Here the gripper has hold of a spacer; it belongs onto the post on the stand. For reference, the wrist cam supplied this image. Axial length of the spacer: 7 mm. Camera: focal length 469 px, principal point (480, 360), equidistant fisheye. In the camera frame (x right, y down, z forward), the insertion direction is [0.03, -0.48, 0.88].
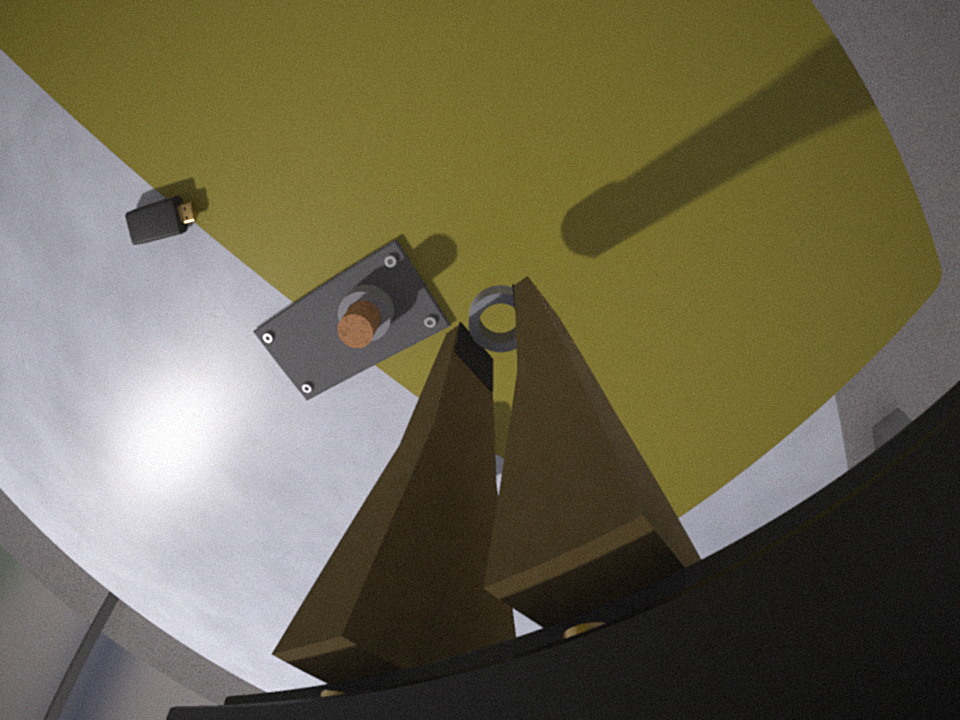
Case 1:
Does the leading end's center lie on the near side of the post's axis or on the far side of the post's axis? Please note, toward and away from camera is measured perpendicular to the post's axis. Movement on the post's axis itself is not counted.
Near side
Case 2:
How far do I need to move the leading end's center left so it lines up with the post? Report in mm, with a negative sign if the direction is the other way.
+43
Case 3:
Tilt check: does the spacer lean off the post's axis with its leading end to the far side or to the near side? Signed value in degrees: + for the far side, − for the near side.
0
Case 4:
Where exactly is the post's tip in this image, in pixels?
(355, 331)
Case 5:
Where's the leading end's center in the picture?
(500, 313)
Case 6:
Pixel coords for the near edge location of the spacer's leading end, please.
(511, 286)
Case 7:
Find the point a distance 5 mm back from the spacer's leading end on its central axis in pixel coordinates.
(500, 320)
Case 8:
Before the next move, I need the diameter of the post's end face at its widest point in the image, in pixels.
37 px
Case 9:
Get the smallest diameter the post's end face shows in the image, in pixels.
32 px
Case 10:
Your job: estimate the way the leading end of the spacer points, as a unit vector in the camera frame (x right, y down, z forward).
[0.03, -0.48, 0.88]
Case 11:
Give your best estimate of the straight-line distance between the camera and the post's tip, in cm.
15.7 cm
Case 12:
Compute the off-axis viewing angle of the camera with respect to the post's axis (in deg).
30°
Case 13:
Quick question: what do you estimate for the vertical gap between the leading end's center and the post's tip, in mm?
1 mm
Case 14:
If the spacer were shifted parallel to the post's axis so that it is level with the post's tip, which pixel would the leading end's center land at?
(500, 312)
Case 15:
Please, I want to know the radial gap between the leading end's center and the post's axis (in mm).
48 mm
